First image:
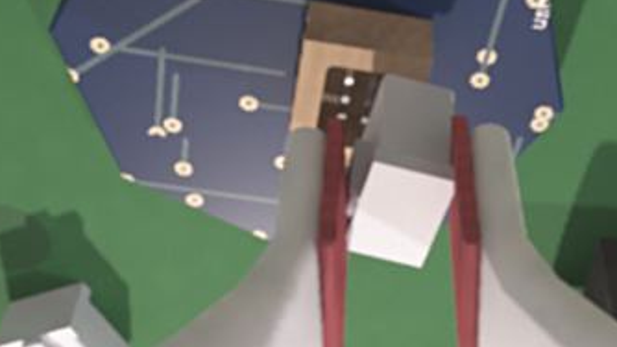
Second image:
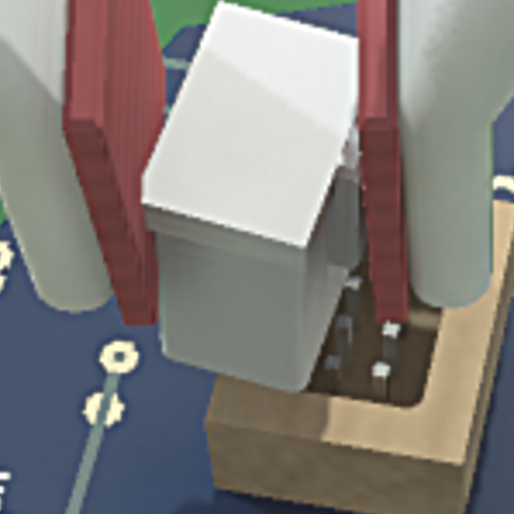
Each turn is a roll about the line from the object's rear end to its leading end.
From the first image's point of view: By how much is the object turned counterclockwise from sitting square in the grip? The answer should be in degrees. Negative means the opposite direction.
-16
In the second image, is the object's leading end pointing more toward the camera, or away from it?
away
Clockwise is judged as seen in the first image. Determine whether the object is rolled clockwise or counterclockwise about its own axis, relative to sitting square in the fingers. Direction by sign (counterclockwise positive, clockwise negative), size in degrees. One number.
-16
